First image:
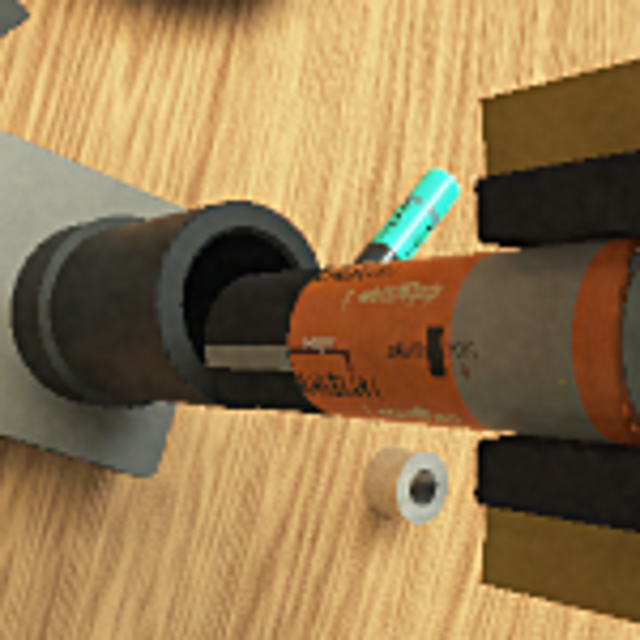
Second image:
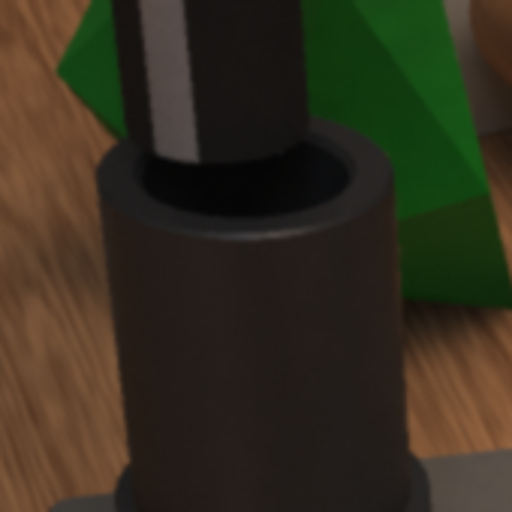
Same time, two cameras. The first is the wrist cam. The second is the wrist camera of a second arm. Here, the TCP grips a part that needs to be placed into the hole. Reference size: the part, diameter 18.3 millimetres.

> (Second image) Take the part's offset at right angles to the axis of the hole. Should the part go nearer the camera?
Yes
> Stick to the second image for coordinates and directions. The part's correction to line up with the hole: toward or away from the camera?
Toward
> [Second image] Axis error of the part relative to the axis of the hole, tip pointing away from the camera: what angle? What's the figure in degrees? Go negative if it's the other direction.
0.0
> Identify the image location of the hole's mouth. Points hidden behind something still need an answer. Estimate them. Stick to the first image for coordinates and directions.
(247, 304)
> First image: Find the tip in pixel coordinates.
(258, 341)
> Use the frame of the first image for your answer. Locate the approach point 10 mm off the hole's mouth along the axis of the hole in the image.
(290, 302)
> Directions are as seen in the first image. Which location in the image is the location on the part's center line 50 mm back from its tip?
(544, 341)
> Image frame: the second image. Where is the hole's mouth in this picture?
(245, 169)
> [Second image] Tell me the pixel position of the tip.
(218, 127)
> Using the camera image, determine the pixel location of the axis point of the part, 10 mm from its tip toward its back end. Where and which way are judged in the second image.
(209, 31)
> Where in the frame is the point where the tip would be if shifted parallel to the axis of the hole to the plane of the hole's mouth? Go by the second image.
(220, 150)
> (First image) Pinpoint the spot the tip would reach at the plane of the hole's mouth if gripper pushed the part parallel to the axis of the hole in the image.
(248, 341)
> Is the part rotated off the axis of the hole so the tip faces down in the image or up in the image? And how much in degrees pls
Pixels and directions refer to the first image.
0.0°
